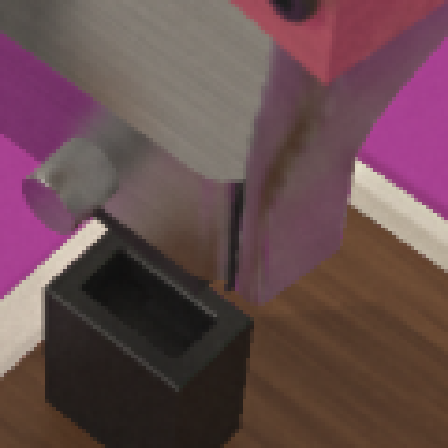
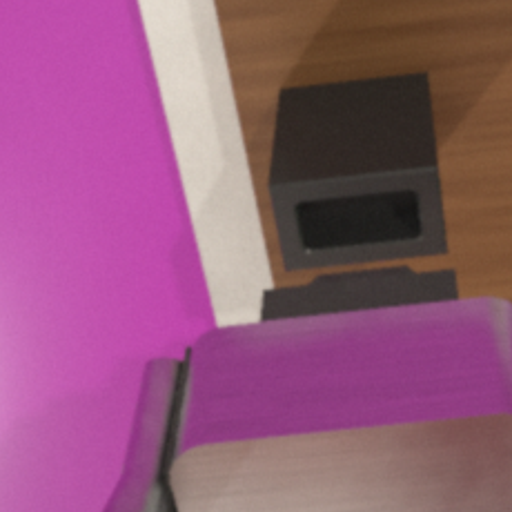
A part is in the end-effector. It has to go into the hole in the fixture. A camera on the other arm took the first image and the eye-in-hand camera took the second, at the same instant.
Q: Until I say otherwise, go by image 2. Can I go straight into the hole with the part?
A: Yes. It's lined up and straight, so push it straight in.
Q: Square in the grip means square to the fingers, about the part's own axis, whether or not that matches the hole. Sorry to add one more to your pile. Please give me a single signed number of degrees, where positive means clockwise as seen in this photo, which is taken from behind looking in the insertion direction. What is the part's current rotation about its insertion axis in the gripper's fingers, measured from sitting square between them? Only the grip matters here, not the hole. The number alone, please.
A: -7.7
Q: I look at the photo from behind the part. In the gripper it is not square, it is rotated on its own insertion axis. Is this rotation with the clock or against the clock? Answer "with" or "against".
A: against
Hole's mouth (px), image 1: (148, 302)
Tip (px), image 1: (153, 241)
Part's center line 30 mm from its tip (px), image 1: (163, 80)
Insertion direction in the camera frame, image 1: [-0.02, 0.47, 0.88]
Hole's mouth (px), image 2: (359, 221)
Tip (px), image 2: (364, 284)
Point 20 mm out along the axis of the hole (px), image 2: (359, 315)
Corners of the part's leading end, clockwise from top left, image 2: (317, 274), (406, 264), (410, 294), (323, 304)
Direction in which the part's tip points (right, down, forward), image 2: [-0.02, -0.48, 0.87]
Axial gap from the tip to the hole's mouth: 13.8 mm
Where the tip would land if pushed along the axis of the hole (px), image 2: (364, 222)
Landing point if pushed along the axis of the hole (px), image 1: (150, 305)
